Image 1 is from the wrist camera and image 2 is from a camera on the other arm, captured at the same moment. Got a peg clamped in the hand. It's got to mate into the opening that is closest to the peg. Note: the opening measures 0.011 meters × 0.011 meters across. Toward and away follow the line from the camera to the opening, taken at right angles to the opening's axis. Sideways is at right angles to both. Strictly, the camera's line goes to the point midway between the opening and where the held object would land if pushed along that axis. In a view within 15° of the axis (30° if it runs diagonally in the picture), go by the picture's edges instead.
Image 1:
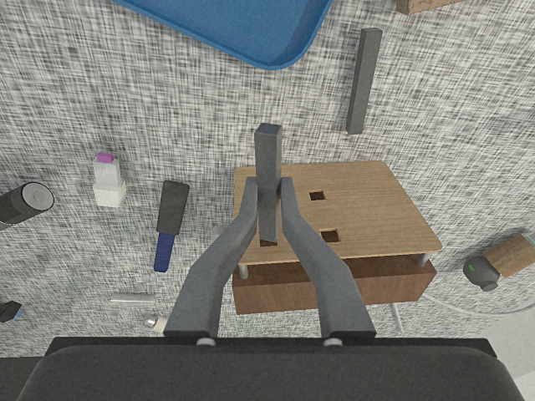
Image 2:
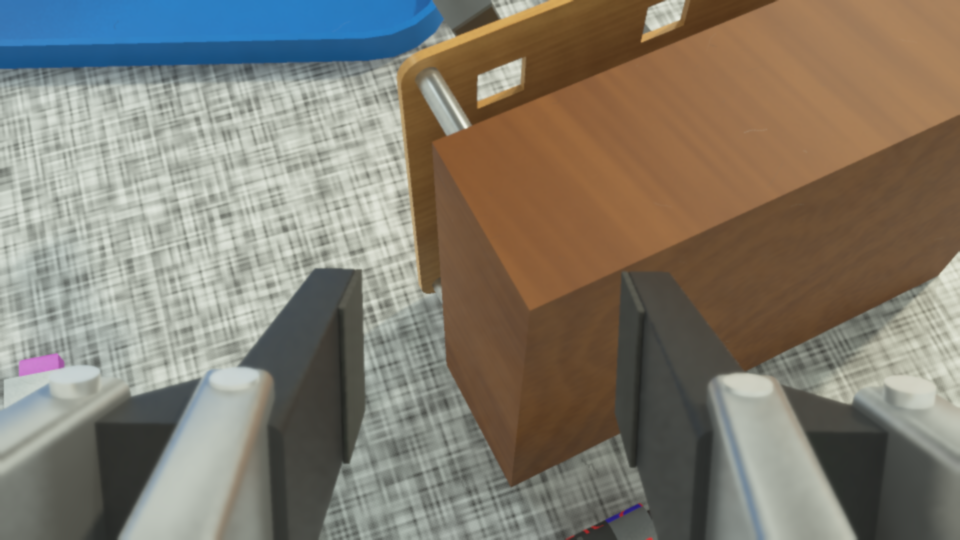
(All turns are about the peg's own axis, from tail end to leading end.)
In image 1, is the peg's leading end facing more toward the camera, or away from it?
Away
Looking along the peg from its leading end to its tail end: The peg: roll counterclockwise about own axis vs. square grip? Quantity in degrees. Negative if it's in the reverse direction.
16
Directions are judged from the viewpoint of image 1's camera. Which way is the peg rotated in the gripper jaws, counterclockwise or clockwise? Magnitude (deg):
Clockwise, 16°
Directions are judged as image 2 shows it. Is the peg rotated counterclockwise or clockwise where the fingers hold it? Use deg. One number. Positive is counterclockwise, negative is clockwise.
16
